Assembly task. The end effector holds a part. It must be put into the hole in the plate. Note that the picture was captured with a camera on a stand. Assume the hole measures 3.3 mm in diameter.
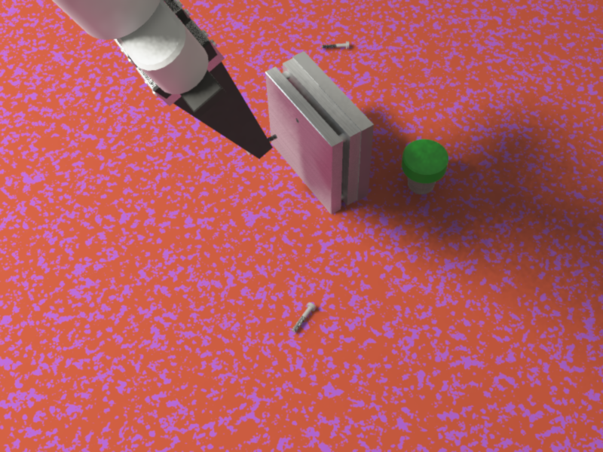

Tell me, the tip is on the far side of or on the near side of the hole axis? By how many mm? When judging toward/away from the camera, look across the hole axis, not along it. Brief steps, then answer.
Tip at [276, 136], hole at [297, 120]
Gap along the axis ≈ 15.8 mm
Pushed straight in, it lands at [297, 124]
Its miss has a component of 1.8 px to the far side
Scale that way ≈ 0.56 px/mm
Offset = 1.8 / 0.56 = 3.2 mm
Answer: 3.2 mm to the far side

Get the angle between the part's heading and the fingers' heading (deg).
67

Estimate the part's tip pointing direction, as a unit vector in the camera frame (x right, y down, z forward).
[0.83, -0.48, 0.29]

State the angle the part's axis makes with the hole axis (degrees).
0
